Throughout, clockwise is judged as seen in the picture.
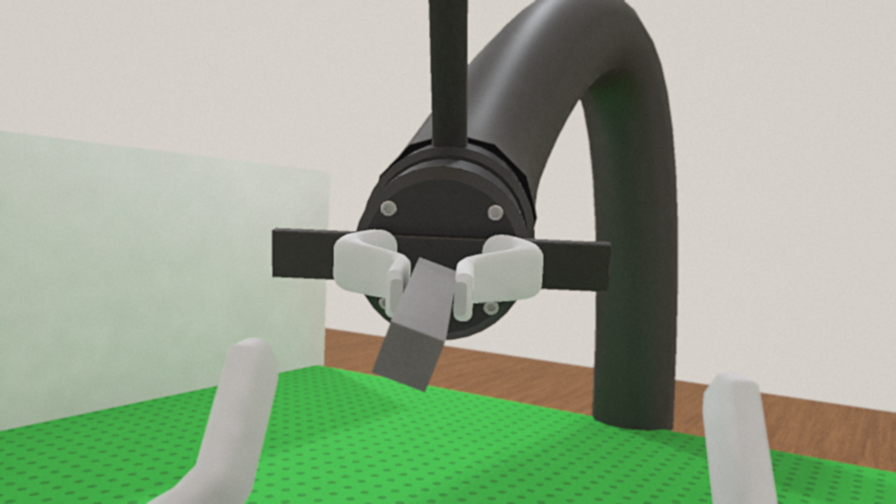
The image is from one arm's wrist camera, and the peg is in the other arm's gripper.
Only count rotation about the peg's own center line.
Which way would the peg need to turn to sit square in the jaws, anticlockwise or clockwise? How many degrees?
Anticlockwise, 19 deg
